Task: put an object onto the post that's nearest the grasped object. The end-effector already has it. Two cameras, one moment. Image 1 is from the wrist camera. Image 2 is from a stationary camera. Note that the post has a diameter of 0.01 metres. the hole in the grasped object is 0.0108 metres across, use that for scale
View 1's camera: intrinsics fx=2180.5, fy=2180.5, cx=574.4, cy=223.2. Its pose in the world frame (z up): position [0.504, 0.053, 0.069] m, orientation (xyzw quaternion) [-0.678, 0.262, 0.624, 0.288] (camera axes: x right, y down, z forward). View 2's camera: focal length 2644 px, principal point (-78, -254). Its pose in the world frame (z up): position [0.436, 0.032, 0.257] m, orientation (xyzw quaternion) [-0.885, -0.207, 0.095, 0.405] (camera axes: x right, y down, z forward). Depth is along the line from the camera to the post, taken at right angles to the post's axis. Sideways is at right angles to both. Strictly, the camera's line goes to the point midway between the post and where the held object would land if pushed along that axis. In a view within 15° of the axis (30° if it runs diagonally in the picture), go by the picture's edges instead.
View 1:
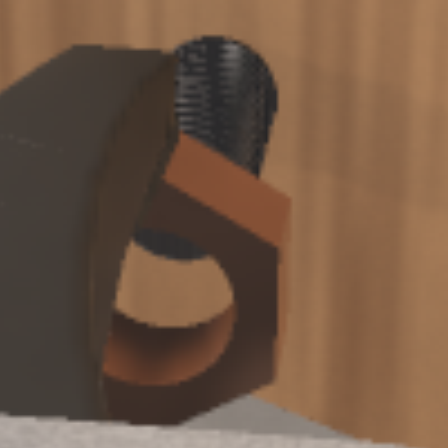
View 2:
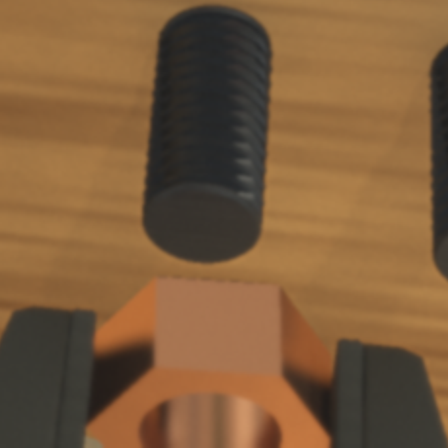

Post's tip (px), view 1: (179, 202)
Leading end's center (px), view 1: (167, 253)
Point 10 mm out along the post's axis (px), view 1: (158, 267)
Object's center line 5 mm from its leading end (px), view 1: (156, 285)
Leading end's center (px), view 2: (210, 342)
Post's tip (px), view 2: (201, 227)
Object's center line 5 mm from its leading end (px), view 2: (210, 396)
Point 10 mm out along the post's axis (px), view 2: (193, 328)
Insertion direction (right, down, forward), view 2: [0.14, -0.65, 0.75]
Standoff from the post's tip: 10.6 mm
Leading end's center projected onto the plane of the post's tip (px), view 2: (217, 235)
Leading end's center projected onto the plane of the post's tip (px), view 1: (189, 185)
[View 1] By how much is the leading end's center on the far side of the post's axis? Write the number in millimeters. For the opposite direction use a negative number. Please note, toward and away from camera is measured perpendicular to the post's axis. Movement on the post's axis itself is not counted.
-1.5
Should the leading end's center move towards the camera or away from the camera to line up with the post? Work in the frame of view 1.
Away
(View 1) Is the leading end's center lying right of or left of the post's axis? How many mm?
Right, 0.3 mm
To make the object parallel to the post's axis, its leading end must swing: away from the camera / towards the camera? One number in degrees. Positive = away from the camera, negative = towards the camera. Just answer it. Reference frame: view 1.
-3
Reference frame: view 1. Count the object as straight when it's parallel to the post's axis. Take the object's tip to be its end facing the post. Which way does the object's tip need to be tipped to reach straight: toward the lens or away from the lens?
Toward the lens, by 3°.
